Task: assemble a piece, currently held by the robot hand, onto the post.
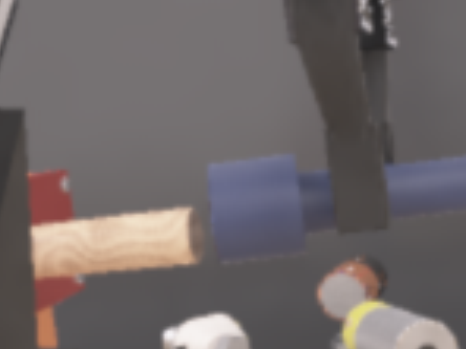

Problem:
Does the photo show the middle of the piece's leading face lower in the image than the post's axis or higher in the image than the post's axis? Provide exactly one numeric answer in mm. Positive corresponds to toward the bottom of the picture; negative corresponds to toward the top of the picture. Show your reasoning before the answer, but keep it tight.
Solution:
Leading end at (214, 214), post at (195, 234)
Gap along the axis ≈ 6.2 mm
Pushed straight on, it lands at (192, 216)
Its miss has a component of 18.4 px toward the top of the picture
Scale that way ≈ 3.73 px/mm
Offset = 18.4 / 3.73 = 4.9 mm
So: -4.9
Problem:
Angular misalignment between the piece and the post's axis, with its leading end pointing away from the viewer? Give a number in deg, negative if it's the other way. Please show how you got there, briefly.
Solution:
If it were straight, the piece would be seen about 75° from end-on
It's seen about 85° from end-on
Its tail end leans 85 - 75 = 10° away from the viewer, so its leading end points toward the viewer
So: -10
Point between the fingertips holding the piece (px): (372, 223)
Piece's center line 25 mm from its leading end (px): (309, 202)
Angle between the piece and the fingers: 90 deg
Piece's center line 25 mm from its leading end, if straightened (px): (308, 203)
